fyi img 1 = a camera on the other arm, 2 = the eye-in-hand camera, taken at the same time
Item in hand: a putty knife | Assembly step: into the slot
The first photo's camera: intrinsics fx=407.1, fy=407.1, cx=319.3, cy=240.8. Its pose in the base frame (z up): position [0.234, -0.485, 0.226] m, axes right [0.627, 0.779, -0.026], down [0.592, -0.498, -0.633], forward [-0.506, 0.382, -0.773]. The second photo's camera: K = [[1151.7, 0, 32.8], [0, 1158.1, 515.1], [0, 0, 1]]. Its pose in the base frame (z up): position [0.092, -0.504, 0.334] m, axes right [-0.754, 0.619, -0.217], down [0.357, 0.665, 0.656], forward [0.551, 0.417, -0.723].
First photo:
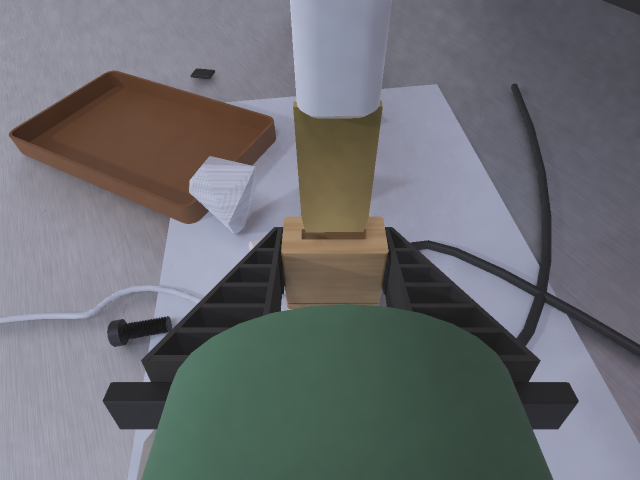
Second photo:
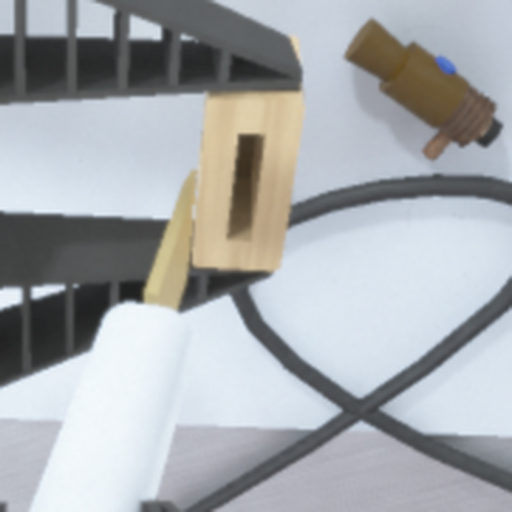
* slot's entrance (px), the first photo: (334, 234)
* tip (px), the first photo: (334, 230)
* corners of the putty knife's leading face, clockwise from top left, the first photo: (305, 229), (363, 229), (363, 231), (305, 232)
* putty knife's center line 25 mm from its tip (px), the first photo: (336, 171)
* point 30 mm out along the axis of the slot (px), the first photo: (336, 162)
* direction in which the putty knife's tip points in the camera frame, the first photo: [0.01, 0.60, 0.80]
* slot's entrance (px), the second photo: (245, 189)
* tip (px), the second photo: (190, 213)
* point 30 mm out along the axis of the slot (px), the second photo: (245, 269)
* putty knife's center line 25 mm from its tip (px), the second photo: (168, 281)
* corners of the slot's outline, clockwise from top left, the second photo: (238, 133), (265, 134), (251, 241), (226, 240)
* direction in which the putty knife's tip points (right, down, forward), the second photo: [0.25, -0.66, 0.71]
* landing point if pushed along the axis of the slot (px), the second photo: (192, 184)
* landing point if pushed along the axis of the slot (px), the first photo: (333, 256)

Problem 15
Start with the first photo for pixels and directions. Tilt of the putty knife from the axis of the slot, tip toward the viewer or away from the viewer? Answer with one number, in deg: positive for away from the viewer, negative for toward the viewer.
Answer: 7

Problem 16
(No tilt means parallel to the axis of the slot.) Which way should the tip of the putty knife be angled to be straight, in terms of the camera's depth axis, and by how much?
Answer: Toward the camera, 7°

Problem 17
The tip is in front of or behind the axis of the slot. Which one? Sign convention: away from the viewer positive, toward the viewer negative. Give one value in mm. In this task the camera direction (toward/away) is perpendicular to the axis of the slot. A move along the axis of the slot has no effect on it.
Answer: -10.4

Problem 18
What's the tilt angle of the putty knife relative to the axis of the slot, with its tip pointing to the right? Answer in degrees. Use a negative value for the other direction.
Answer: 0
